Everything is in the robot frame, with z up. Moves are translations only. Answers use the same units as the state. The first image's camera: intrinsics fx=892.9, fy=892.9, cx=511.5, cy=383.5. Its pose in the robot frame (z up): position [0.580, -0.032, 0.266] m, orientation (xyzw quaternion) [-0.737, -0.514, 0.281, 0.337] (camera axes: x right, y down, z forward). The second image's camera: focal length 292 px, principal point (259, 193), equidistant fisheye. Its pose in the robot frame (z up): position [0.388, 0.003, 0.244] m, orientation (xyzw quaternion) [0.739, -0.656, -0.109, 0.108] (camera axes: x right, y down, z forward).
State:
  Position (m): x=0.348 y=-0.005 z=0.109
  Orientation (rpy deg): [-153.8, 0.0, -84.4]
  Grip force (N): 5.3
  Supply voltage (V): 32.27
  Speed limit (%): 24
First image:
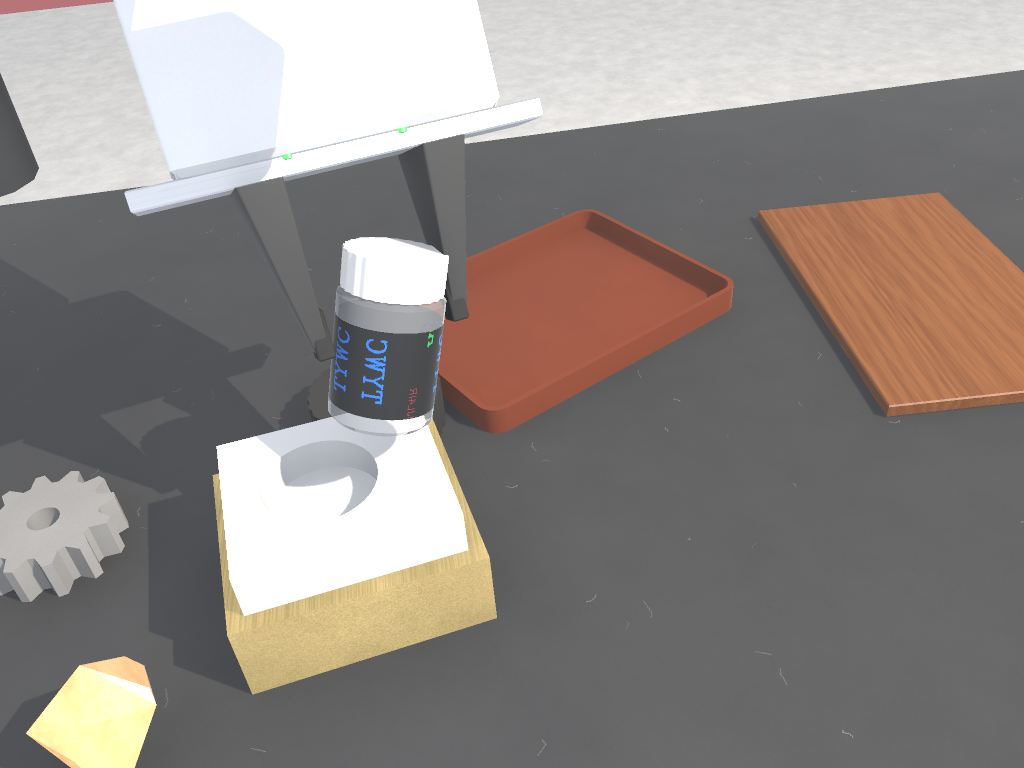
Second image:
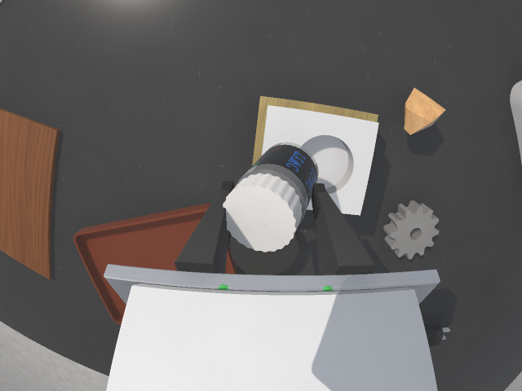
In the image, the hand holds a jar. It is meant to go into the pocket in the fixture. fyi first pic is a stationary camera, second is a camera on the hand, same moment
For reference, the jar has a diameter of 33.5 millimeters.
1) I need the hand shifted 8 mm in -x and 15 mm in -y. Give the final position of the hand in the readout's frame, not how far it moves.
x=0.340 y=-0.020 z=0.109
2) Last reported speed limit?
24%
